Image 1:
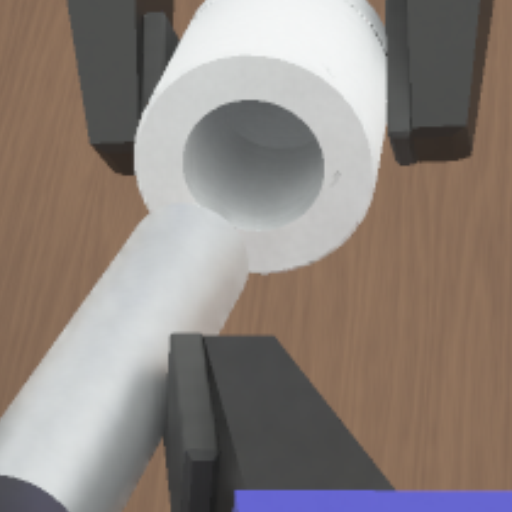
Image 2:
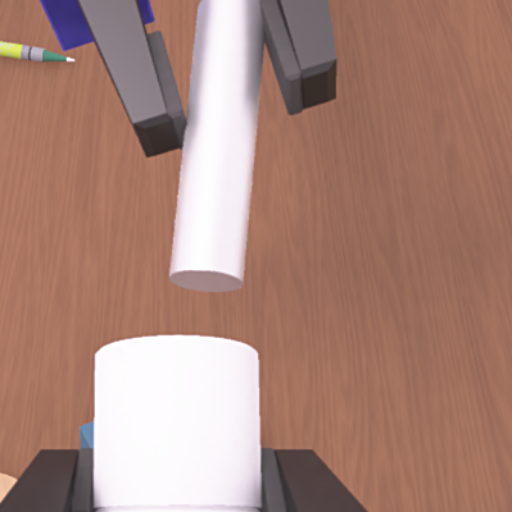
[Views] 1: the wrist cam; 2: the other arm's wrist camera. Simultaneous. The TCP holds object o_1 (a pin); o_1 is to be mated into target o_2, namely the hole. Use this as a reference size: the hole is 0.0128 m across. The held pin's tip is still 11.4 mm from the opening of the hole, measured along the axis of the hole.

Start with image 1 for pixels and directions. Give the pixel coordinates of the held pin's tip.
x=189, y=259
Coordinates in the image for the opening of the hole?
x=252, y=166
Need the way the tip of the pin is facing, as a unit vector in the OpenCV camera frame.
[0.34, -0.41, 0.85]
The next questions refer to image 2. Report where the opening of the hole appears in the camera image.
x=176, y=354
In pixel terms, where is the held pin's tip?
x=206, y=281
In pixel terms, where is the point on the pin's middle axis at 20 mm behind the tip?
x=218, y=150
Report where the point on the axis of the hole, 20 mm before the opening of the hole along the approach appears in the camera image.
x=175, y=214
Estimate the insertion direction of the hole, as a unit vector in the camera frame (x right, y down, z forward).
[0.00, 0.98, -0.19]
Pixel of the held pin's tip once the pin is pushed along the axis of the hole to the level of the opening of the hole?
x=206, y=359
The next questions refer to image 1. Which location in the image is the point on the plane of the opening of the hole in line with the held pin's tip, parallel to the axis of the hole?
x=209, y=204
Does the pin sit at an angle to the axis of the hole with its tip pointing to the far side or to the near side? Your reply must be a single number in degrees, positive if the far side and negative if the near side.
-2
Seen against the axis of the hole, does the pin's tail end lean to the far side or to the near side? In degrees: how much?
2° to the far side
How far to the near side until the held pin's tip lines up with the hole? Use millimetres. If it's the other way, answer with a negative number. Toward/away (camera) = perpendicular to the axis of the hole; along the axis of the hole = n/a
5.0
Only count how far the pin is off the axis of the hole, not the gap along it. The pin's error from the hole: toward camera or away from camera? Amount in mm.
Away from camera, 5.0 mm.
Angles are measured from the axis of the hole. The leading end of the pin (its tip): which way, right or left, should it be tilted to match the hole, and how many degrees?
Left, 6°
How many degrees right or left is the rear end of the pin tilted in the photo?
6° left.
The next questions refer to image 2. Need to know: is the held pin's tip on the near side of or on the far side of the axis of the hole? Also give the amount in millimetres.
3.7 mm to the far side
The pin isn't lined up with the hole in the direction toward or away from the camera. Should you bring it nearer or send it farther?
Nearer
